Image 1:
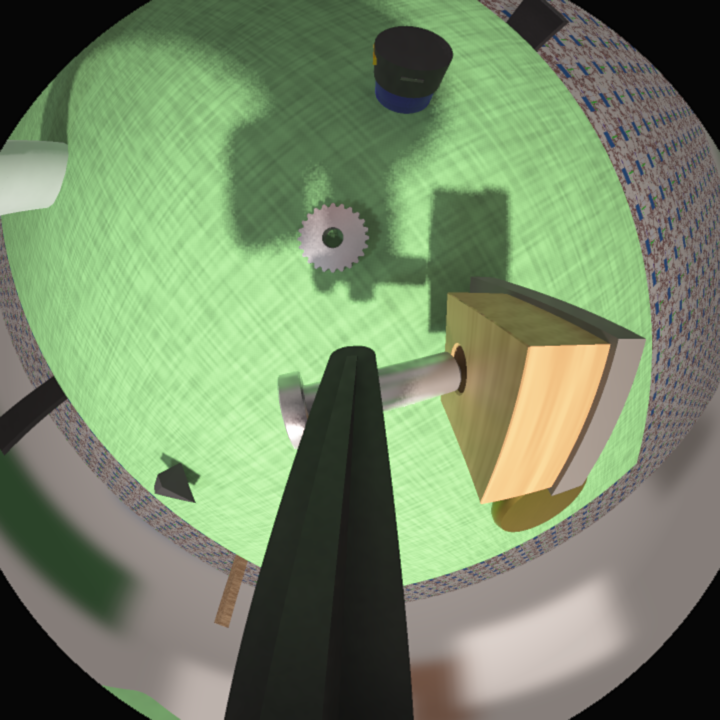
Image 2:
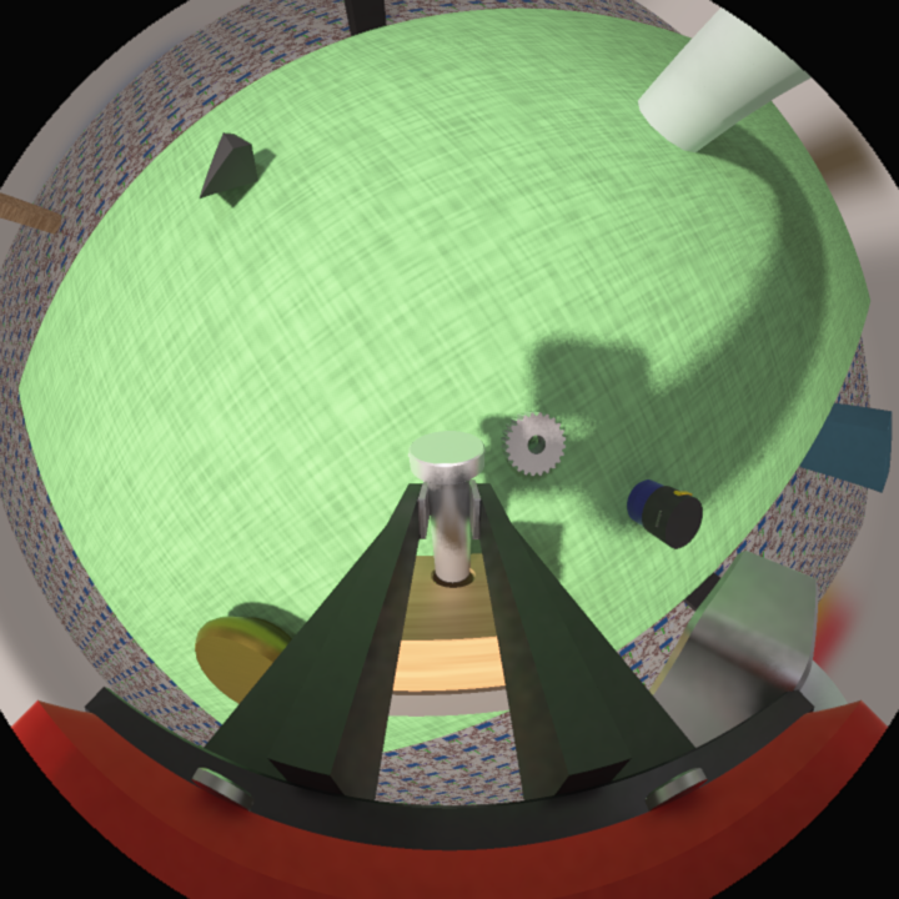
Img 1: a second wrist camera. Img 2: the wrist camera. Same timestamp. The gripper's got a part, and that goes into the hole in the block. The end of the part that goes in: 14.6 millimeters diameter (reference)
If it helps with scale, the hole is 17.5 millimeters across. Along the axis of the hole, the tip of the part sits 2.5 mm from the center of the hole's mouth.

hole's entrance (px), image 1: (457, 369)
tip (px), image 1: (451, 370)
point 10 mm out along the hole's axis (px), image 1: (431, 370)
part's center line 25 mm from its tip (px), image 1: (388, 388)
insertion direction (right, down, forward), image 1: [1.00, -0.04, -0.05]
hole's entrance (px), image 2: (453, 575)
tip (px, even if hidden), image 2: (453, 571)
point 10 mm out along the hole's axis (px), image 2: (453, 555)
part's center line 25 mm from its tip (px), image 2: (450, 527)
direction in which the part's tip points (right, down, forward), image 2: [0.04, 0.89, 0.46]
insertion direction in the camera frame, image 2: [0.00, 0.98, 0.18]
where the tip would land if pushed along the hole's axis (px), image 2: (453, 575)
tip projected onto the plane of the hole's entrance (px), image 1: (458, 370)
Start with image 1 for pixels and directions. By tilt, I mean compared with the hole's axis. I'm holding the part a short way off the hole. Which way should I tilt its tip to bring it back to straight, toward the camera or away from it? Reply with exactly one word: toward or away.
toward
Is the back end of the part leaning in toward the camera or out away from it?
toward
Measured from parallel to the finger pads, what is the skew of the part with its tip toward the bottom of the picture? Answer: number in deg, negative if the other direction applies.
-2
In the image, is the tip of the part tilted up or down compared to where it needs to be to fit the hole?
up
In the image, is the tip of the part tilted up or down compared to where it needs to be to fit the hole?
up
